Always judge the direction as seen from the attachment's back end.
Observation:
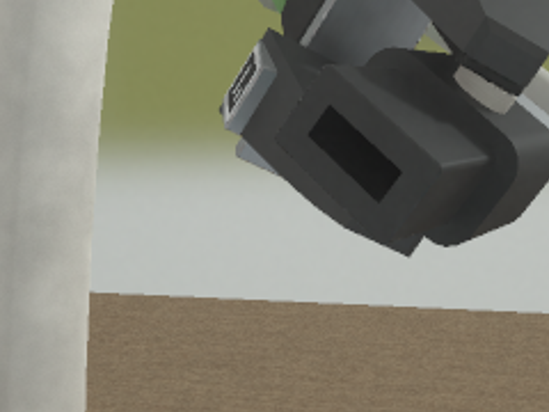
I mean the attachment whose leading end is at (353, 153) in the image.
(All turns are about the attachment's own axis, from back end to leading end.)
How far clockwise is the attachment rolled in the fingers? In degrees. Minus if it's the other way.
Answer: -3
